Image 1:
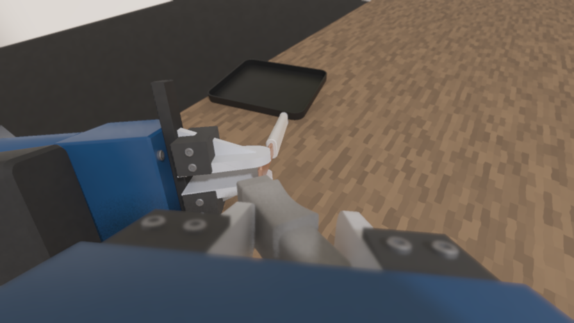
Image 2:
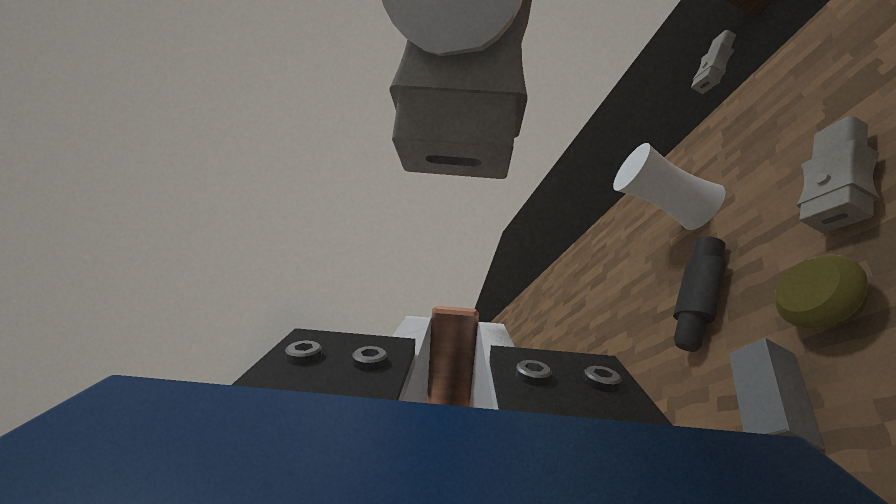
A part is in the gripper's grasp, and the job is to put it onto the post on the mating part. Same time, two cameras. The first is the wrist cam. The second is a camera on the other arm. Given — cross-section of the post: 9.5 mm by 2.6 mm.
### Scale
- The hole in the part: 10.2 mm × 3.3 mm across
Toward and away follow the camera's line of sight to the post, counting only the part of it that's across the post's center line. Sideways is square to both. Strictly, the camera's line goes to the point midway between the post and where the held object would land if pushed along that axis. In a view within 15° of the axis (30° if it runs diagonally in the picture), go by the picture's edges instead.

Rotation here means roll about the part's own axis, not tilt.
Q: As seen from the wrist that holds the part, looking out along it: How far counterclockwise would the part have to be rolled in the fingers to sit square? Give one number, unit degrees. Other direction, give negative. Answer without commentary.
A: -4
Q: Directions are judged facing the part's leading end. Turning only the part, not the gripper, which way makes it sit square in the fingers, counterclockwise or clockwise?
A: Counterclockwise
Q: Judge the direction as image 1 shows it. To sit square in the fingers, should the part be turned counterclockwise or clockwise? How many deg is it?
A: Clockwise, 4°
